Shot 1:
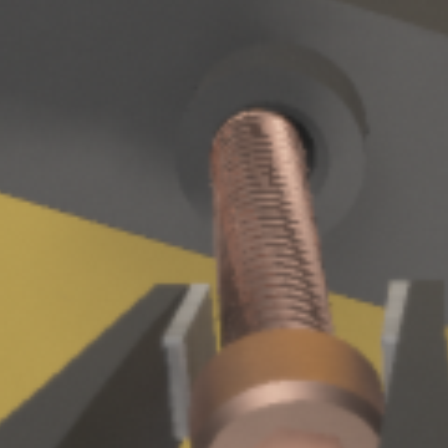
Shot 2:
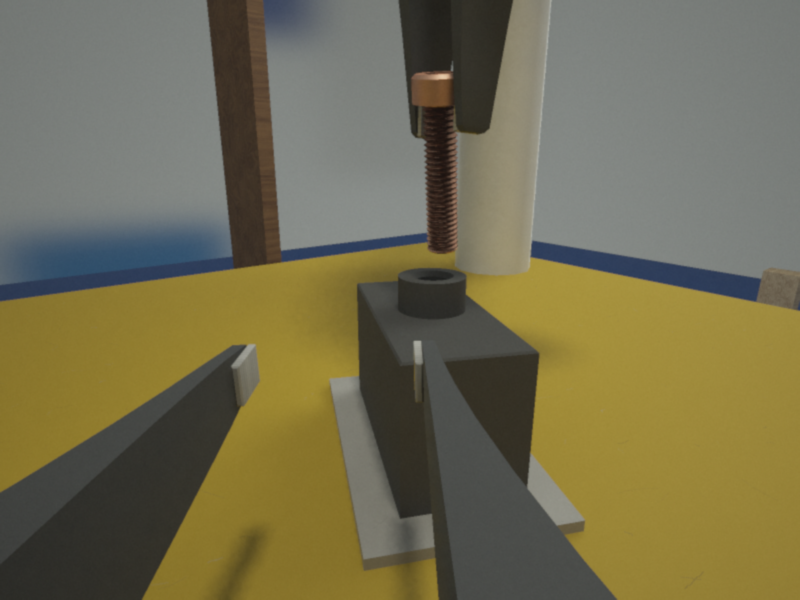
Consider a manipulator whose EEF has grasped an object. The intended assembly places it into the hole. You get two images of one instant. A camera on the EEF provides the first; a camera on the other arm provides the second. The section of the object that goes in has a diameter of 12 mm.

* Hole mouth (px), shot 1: (269, 159)
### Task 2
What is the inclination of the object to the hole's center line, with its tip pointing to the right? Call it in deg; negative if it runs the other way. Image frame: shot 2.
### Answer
2
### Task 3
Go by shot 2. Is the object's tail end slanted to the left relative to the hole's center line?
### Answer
Yes
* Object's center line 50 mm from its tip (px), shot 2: (440, 109)
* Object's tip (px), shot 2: (442, 248)
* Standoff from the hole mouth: 9.9 mm
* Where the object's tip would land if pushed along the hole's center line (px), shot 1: (263, 125)
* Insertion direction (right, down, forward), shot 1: [-0.07, -0.36, 0.93]
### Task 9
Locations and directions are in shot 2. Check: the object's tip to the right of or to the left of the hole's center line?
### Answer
Right
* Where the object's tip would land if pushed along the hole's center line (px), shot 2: (441, 273)
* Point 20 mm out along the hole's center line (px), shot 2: (433, 223)
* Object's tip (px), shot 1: (256, 149)
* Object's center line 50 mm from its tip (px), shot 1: (284, 392)
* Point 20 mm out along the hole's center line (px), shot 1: (255, 215)
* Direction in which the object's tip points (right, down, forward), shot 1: [-0.20, -0.49, 0.85]
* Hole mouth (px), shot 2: (432, 275)
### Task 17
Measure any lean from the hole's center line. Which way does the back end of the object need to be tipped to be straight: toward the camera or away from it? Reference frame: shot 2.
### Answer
The back end needs to be tipped away from the camera.
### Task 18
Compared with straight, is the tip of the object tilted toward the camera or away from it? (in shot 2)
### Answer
The tip is tilted 11° away from the camera.
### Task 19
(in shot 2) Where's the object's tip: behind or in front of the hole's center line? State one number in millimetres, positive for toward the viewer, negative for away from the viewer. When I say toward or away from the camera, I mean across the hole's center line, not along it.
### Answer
-3.3
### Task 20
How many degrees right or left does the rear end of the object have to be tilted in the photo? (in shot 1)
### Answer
10° left.
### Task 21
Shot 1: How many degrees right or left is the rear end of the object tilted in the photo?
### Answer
10° right.
